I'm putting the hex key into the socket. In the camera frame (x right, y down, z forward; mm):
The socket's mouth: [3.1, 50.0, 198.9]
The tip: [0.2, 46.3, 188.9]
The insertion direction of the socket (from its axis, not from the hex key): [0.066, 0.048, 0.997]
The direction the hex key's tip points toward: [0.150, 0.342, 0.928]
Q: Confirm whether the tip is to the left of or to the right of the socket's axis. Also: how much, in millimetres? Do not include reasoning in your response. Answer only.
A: left, 2.2 mm

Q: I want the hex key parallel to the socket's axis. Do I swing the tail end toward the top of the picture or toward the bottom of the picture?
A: down

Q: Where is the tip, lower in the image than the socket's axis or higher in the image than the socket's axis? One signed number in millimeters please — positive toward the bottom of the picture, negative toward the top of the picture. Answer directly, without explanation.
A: -3.2

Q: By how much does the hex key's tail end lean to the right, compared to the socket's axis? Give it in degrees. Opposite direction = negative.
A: -5
